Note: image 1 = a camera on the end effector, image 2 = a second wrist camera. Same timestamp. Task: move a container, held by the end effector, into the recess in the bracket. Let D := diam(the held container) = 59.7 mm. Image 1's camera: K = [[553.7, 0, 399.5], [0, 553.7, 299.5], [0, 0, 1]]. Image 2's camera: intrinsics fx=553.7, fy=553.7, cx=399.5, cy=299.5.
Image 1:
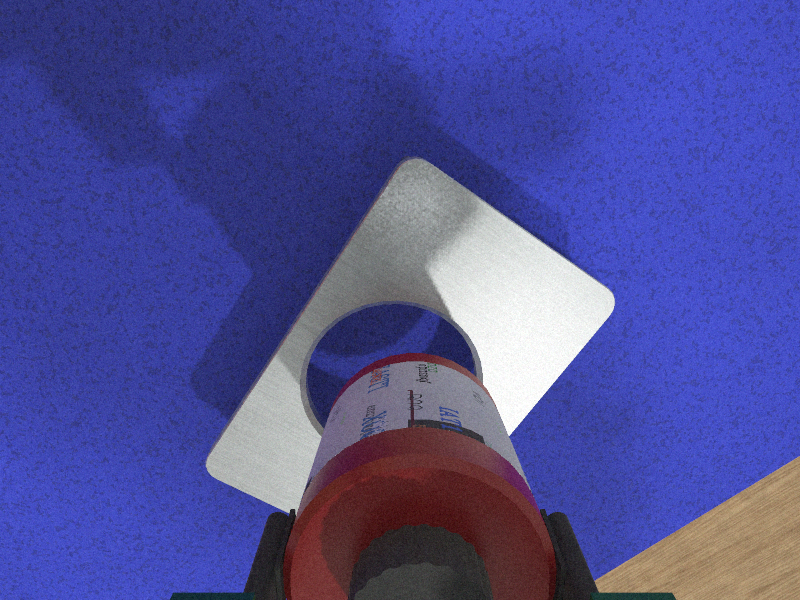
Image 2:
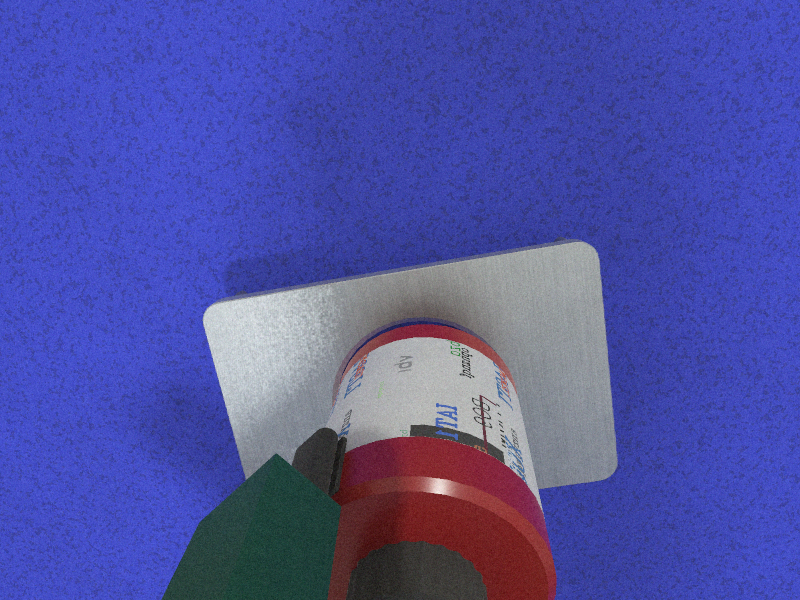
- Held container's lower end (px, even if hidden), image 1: (413, 434)
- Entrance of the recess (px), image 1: (392, 386)
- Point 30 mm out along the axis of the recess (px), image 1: (397, 432)
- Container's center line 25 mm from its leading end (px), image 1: (415, 471)
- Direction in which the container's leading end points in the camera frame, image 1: [0.01, -0.21, 0.98]
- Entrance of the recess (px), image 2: (422, 404)
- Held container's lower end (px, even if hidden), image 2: (427, 401)
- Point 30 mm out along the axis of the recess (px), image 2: (423, 444)
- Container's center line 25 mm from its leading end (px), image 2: (424, 448)
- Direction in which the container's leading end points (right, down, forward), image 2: [0.07, -0.39, 0.92]
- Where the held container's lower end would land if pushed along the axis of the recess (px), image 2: (426, 379)
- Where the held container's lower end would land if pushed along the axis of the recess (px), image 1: (409, 405)
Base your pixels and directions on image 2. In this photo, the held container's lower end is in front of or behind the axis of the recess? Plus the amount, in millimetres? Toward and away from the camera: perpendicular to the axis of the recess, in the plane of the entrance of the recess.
In front, 10 mm
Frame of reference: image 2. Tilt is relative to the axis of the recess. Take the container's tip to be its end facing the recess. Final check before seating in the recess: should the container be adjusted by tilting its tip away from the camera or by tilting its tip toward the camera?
It should be adjusted by tilting its tip 9° away from the camera.
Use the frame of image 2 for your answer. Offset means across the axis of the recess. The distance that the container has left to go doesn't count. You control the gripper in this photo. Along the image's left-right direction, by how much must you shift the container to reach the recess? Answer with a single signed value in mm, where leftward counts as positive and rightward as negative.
+2 mm
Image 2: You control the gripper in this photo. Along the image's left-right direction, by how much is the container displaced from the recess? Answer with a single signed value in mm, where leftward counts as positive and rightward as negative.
-2 mm
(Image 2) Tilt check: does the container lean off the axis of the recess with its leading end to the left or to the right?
Right
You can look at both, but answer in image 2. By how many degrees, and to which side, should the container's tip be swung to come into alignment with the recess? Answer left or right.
3 degrees, left
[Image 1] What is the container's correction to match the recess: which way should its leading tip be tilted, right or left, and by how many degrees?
Left, 3 degrees
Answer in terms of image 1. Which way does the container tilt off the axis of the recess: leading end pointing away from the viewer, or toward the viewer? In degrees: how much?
Away, 9 deg
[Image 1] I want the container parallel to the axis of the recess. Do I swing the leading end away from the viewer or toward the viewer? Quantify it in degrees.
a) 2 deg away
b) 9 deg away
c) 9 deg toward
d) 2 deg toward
c
